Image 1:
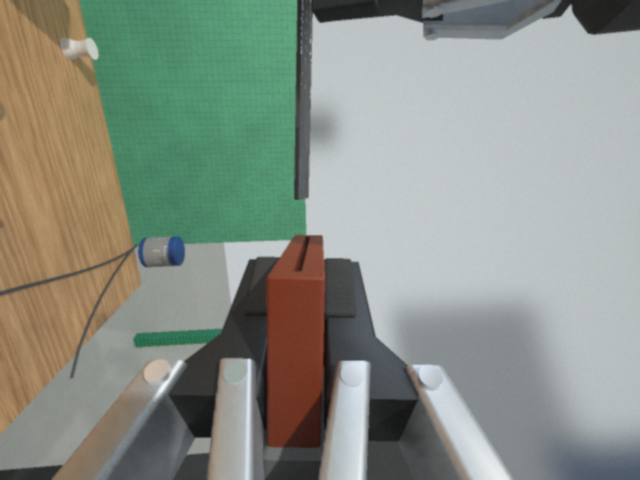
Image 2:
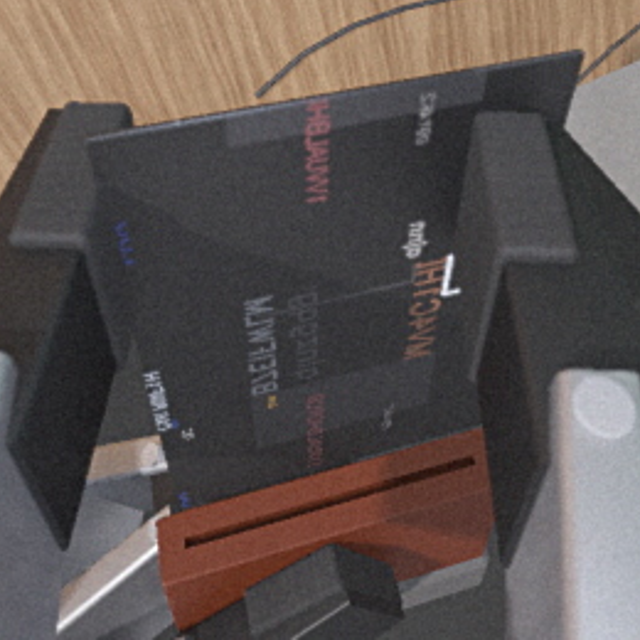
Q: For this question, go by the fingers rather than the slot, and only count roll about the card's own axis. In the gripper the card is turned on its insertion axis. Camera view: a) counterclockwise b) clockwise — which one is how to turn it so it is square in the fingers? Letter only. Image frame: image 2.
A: b

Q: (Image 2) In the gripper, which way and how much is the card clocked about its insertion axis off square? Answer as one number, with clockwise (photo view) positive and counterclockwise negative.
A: -17°
